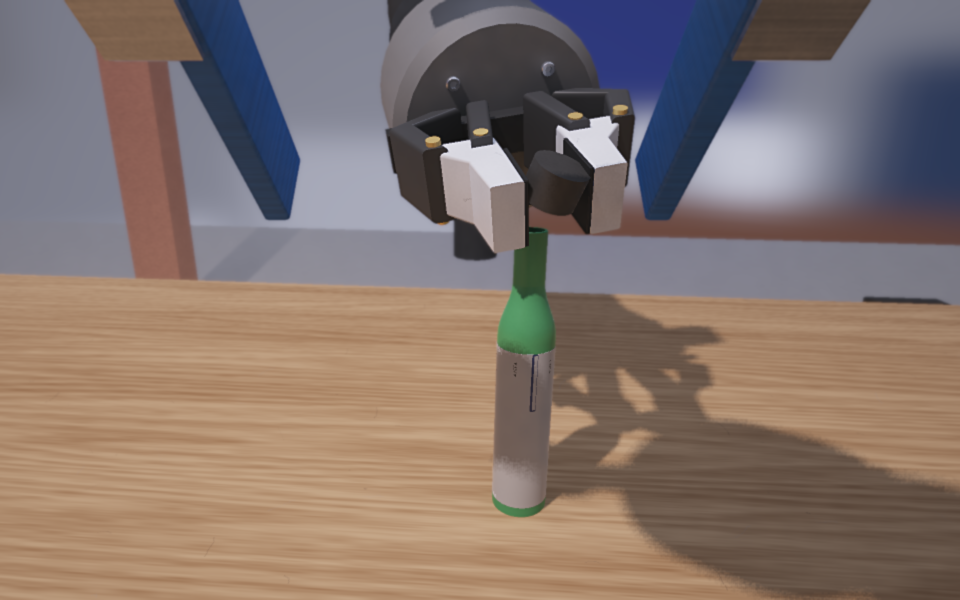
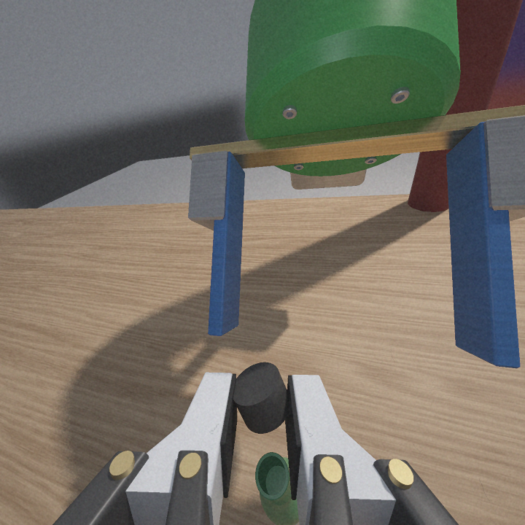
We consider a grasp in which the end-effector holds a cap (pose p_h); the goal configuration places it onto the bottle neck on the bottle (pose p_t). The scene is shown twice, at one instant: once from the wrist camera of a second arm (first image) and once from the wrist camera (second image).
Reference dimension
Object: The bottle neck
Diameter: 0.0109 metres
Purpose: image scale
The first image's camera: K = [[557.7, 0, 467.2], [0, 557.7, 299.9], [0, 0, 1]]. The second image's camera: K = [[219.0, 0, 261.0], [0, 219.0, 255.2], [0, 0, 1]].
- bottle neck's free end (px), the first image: [531, 229]
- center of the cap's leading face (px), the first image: [546, 200]
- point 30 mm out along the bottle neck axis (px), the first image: [536, 132]
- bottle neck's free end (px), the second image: [271, 474]
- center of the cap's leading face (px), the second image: [267, 408]
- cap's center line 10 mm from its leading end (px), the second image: [256, 384]
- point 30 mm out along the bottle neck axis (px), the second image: [254, 452]
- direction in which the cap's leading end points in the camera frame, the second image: [0.36, 0.91, 0.21]
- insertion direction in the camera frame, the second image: [0.16, 0.78, 0.61]
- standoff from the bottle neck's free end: 11.4 mm
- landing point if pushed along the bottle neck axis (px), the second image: [272, 419]
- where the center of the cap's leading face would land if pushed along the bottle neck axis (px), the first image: [544, 238]
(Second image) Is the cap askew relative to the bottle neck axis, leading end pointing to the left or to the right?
right
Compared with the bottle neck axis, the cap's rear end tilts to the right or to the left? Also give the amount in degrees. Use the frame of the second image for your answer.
13° left
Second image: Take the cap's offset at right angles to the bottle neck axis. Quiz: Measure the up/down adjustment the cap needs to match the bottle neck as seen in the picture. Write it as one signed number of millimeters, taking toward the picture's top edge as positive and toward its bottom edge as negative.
-14.6 mm
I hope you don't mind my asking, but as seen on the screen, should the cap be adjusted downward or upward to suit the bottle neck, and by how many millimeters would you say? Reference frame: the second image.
Downward, 14.6 mm
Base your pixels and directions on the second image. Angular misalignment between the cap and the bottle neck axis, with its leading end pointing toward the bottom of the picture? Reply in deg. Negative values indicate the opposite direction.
23
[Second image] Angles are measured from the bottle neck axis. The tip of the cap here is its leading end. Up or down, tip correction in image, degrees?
Up 23°
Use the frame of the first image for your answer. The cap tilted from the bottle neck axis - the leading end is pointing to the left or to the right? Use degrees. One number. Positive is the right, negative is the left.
-20
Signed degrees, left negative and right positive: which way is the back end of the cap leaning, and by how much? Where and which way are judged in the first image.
+20°
